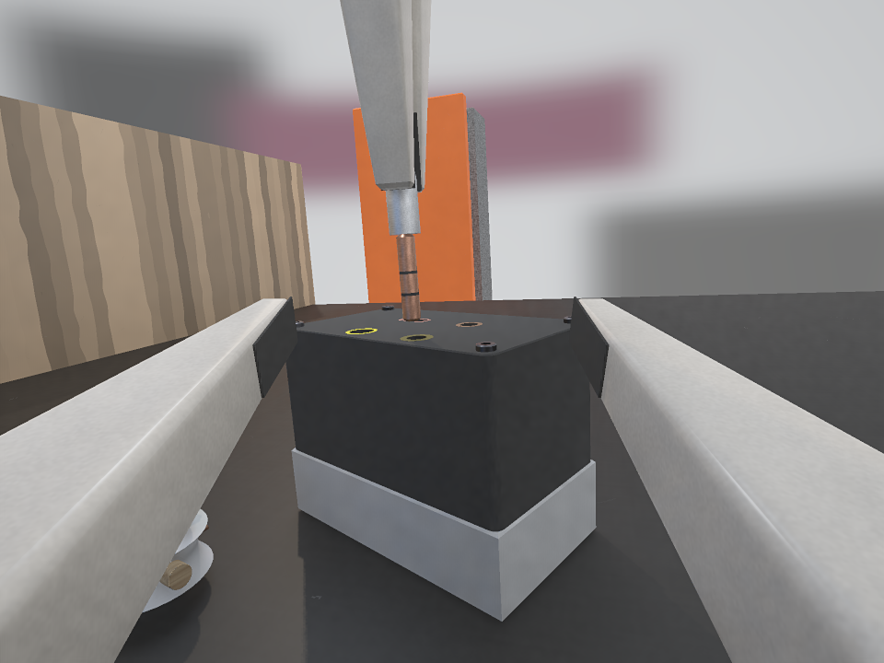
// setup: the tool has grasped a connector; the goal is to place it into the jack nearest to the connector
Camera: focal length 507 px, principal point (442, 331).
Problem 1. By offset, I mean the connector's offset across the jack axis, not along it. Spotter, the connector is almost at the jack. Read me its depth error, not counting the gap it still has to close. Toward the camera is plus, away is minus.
-3.9 mm
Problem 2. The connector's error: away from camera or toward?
Away from the camera.
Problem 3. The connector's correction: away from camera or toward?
Toward the camera.
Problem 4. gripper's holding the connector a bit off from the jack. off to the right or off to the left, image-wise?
to the left
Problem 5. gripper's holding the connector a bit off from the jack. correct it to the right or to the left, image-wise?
to the right
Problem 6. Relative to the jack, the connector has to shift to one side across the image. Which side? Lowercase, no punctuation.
right
